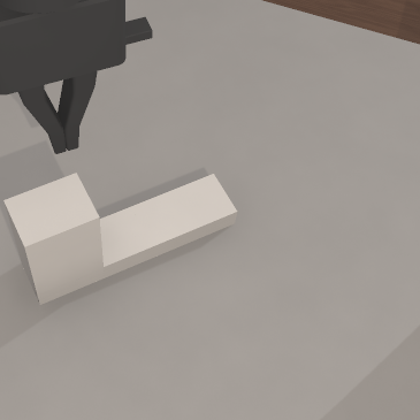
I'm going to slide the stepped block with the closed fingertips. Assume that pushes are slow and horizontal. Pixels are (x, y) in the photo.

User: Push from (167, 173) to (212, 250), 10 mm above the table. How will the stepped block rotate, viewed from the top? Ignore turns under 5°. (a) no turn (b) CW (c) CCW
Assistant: b

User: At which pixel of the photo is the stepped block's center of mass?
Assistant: (91, 236)

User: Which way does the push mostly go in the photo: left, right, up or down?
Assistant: down
